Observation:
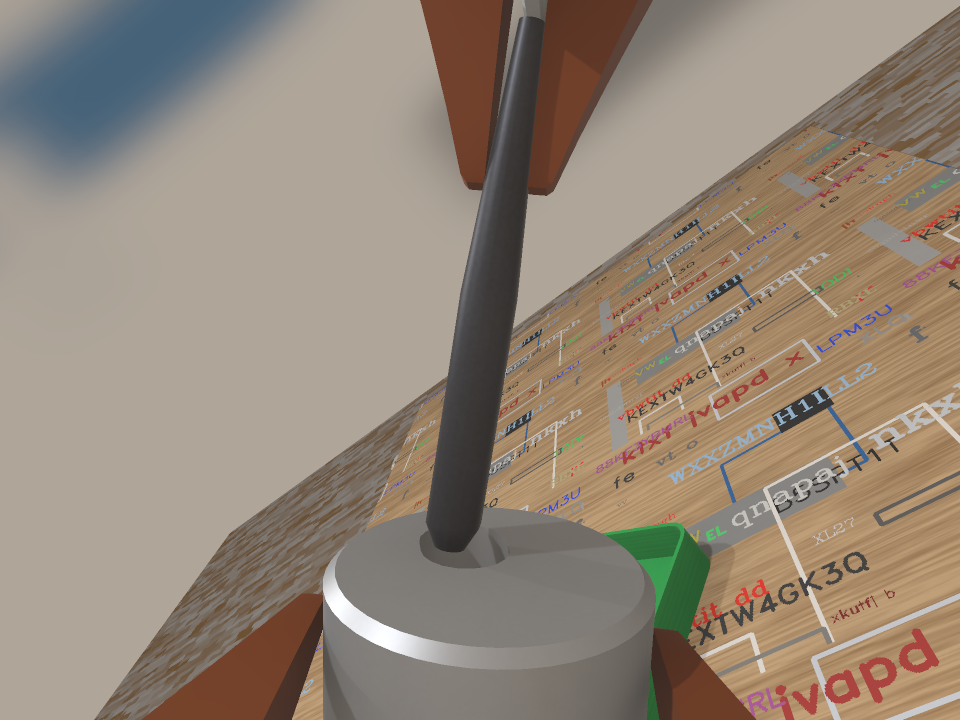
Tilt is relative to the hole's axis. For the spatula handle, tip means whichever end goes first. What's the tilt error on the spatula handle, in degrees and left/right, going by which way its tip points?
7° left

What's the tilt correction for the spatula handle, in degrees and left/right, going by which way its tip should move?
7° right

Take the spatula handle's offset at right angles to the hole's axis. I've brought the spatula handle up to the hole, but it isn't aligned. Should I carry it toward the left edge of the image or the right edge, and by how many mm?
The right edge, 2 mm

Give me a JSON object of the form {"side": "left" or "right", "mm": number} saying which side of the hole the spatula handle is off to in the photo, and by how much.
{"side": "left", "mm": 2}

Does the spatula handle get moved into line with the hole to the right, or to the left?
right

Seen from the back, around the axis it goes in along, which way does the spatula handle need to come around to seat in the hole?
Counterclockwise

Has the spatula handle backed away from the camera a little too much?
No

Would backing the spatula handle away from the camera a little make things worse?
No

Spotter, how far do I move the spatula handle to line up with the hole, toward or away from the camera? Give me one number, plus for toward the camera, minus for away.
-1 mm
